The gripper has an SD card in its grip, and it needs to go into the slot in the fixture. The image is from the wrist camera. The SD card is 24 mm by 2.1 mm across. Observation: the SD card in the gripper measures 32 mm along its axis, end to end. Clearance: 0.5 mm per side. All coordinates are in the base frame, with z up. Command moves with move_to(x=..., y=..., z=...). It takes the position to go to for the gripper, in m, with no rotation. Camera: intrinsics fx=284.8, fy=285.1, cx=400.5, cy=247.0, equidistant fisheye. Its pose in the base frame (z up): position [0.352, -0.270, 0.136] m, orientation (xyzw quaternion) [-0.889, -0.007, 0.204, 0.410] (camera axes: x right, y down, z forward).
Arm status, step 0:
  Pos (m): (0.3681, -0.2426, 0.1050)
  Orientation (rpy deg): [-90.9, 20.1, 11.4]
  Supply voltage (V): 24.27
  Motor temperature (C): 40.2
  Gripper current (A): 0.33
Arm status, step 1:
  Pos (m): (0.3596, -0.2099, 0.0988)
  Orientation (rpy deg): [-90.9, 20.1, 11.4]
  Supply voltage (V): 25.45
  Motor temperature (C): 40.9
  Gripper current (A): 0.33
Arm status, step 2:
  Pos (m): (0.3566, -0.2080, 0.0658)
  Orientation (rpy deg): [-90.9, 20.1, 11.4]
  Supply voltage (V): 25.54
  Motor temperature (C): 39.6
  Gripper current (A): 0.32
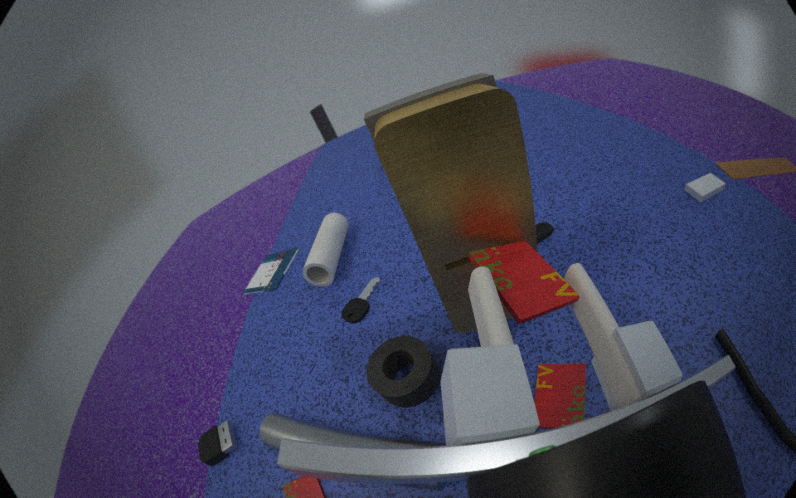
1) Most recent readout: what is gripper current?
0.32 A
